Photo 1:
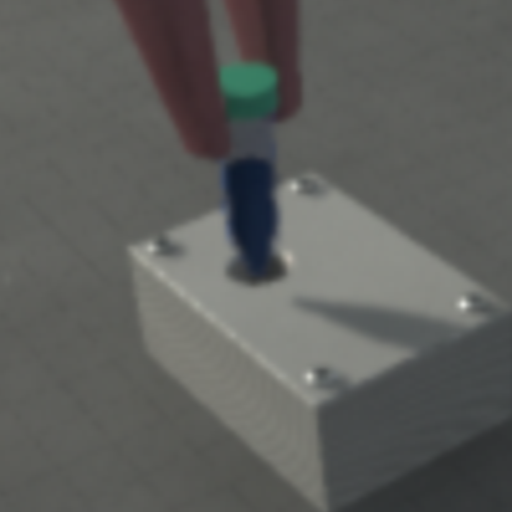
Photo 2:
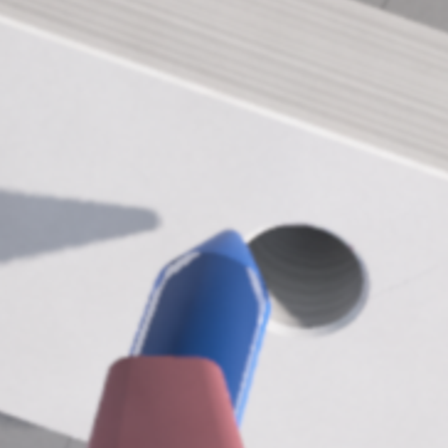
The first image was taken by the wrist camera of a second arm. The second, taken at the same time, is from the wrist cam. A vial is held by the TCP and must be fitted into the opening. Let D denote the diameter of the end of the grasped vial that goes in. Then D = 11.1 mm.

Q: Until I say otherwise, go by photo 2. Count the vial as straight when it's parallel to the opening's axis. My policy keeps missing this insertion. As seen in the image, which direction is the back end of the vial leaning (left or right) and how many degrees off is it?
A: Left, 1.5 degrees
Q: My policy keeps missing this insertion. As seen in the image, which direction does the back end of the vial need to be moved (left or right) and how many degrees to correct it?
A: Right, 1.5 degrees
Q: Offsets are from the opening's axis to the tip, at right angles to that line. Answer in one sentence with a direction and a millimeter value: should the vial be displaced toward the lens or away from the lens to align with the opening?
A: It should be displaced 6.1 mm away from the lens.
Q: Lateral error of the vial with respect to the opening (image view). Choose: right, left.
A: Left
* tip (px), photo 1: (257, 274)
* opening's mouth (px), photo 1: (258, 265)
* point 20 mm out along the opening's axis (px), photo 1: (249, 183)
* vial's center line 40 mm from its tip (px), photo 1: (242, 100)
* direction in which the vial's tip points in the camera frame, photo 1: [-0.02, 0.77, 0.64]
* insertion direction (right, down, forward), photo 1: [0.00, 0.78, 0.63]
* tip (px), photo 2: (230, 240)
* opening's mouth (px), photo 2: (298, 281)
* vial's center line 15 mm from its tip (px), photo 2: (200, 334)
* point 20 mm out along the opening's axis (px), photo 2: (272, 409)
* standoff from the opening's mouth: 4.4 mm
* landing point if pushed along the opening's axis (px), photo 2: (236, 215)
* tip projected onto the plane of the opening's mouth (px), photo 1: (260, 292)
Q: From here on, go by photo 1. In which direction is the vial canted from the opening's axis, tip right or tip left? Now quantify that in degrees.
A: left, 0.9°
